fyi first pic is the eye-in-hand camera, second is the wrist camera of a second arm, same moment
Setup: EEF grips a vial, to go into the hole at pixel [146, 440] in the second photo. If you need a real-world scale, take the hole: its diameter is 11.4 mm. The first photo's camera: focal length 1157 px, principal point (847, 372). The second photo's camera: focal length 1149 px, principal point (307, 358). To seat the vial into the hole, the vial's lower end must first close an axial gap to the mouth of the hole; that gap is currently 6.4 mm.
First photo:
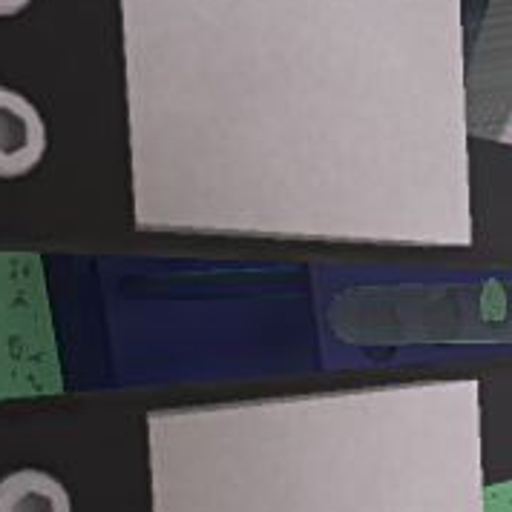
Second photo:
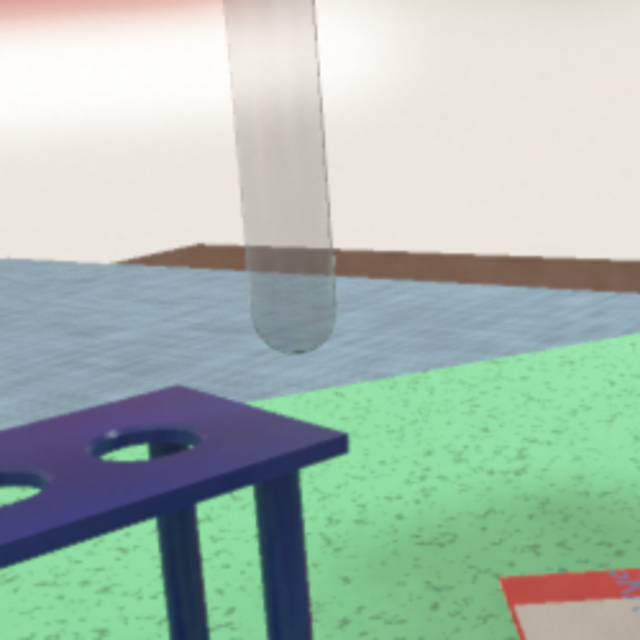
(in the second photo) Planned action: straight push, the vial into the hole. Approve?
Not yet. Shift the vial 17 mm left and 6 mm to the near side. Then guide it straight in.

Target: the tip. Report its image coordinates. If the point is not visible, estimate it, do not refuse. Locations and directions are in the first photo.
(336, 316)

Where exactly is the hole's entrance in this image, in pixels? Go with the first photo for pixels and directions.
(381, 328)

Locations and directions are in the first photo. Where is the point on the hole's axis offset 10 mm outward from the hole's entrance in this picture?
(428, 327)

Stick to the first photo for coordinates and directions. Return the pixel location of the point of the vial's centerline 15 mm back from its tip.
(414, 314)

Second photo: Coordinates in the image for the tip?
(297, 353)

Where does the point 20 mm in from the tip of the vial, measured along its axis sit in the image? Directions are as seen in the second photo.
(282, 166)

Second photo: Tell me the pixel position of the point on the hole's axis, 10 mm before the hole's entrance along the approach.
(135, 347)

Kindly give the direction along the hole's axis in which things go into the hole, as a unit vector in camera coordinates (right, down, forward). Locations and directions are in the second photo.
[0.08, 0.97, 0.23]

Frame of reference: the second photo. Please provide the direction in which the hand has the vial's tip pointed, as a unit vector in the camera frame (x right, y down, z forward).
[0.08, 0.97, 0.23]

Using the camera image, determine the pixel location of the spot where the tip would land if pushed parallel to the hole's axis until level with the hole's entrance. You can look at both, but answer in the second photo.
(302, 409)

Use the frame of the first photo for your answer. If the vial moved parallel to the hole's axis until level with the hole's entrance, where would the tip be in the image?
(304, 317)

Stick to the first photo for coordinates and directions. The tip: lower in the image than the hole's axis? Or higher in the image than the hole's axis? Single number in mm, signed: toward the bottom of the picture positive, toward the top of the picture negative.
-2

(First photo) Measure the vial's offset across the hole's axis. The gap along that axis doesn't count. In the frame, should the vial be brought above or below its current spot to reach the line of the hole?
Below
